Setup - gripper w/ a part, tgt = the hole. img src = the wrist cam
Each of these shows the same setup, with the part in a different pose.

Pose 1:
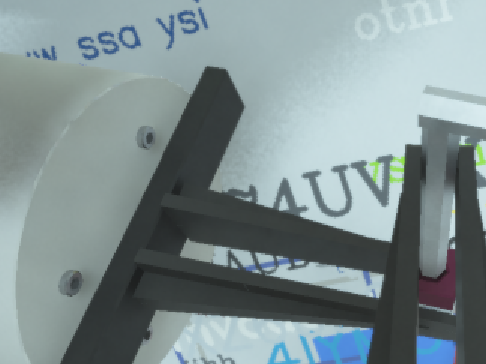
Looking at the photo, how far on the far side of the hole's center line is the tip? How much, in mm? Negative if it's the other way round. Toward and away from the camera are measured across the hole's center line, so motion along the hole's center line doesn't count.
0.0
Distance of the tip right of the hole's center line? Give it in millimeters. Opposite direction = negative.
0.0
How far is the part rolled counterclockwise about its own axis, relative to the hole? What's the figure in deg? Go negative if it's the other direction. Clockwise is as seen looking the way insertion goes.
0
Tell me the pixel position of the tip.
(431, 266)
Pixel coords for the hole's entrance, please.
(431, 267)
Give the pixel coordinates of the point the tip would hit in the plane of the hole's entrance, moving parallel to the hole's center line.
(431, 267)

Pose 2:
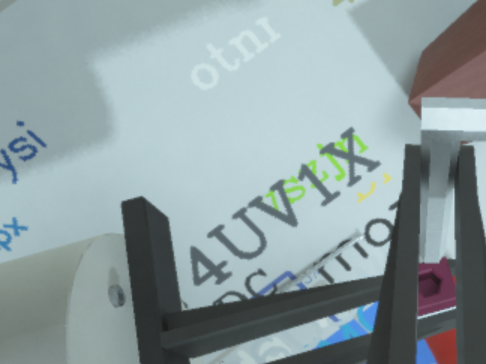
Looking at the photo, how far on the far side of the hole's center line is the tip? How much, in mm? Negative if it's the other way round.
0.0
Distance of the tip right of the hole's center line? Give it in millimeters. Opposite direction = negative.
0.2
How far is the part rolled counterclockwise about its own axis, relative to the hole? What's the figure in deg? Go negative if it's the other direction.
-17
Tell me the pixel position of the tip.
(431, 252)
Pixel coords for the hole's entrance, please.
(428, 283)
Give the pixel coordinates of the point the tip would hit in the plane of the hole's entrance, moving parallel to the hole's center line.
(428, 282)

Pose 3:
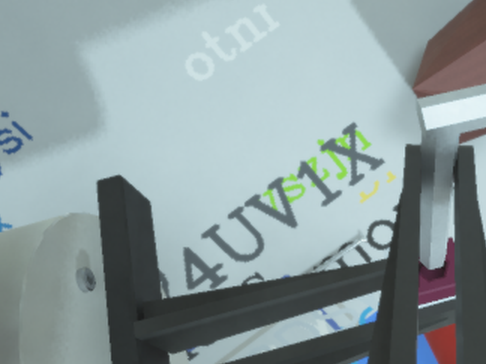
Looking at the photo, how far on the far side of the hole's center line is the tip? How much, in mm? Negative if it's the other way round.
0.1
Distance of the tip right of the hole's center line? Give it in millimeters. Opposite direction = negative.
0.0
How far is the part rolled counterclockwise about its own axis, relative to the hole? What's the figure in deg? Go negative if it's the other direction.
0
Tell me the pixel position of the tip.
(432, 258)
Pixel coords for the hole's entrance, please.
(432, 265)
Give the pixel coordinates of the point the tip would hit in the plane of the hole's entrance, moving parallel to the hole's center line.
(432, 265)
